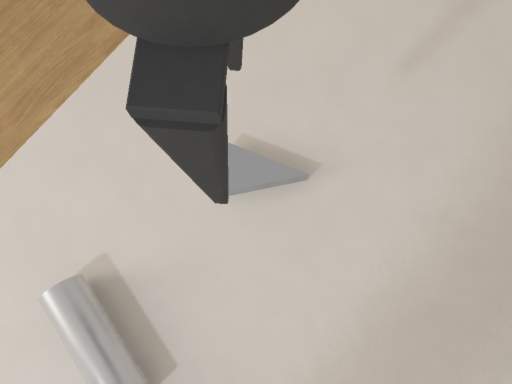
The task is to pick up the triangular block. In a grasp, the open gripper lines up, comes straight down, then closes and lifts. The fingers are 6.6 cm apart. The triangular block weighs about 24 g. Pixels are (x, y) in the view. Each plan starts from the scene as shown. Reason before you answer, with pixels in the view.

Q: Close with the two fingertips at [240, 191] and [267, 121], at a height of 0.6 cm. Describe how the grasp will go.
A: Way in: a finger hits the triangular block at [239, 188].
Answer: A finger hits the triangular block on the way in.

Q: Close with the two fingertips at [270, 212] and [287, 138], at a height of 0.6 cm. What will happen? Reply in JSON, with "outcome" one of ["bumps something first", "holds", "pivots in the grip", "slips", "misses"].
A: Way in: clear.
The fingers overlap it by 1.2 cm from their tips.
Width at the pads: 1.6 cm
Once gripped, the pads press on it about 15° from head-on.
Weight: about 24 g
Center of mass: [252, 172], 2.1 cm horizontally from the middle of where it's gripped
The pads can hold that.
Answer: {"outcome": "holds"}

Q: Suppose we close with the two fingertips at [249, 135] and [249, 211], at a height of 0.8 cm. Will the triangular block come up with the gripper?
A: Way in: clear.
The fingers overlap it by 1.0 cm from their tips.
Width at the pads: 3.1 cm
Once gripped, the pads press on it about 15° from head-on.
Weight: about 24 g
Center of mass: [252, 172], 0.3 cm horizontally from the middle of where it's gripped
The pads can hold that.
Answer: Yes

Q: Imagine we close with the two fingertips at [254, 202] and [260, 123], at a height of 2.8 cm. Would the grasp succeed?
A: Way in: clear.
Between the pads: nothing. They close 1.0 cm short of it.
Answer: No.

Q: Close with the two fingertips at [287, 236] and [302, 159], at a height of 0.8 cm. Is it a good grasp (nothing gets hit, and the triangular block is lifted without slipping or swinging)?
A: Way in: clear.
The fingers overlap it by 1.0 cm from their tips.
Width at the pads: 0.3 cm
Once gripped, the pads press on it about 15° from head-on.
Weight: about 24 g
Center of mass: [252, 172], 3.8 cm horizontally from the middle of where it's gripped
The pads can hold that.
Answer: Yes
